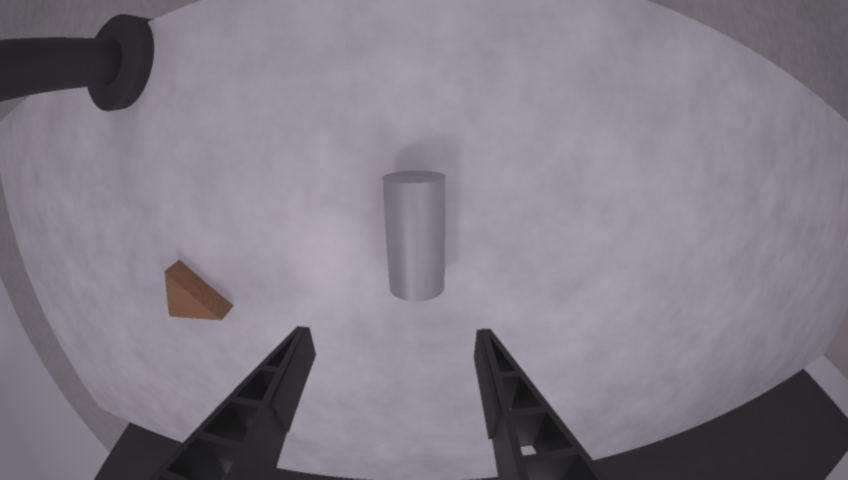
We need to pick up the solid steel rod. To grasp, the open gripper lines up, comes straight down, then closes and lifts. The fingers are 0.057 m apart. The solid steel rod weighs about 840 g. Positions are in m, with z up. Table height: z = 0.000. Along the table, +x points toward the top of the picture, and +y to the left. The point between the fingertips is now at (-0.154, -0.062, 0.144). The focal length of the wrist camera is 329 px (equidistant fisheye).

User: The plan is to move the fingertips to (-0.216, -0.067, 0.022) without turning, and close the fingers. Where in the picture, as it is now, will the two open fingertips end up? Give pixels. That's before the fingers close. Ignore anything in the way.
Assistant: (377, 300) and (453, 300)

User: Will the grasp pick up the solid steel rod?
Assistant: No

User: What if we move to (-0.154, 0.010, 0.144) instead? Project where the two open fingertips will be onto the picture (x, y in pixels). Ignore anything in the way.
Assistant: (167, 324) and (277, 338)

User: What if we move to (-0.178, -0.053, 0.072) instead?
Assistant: (340, 291) and (439, 292)

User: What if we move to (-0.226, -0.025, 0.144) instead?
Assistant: (276, 438) and (384, 450)

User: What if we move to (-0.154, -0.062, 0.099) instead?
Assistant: (339, 279) and (461, 280)
